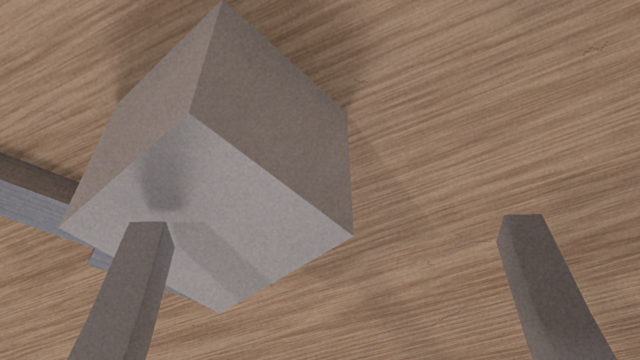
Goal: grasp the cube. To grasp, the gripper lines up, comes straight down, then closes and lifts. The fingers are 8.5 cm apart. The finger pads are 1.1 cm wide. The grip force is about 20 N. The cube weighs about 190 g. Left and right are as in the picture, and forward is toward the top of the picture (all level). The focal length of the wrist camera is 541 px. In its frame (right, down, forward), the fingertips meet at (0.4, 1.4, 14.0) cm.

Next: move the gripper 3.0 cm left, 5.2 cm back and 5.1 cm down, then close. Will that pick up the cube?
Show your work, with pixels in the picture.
Open fingertips: (147, 221) and (362, 217)
Their height above the table: 1.8 cm
Way in: clear.
The fingers overlap it by 4.1 cm from their tips.
They meet a corner or a slope.
That's too steep for friction to hold.
Answer: No
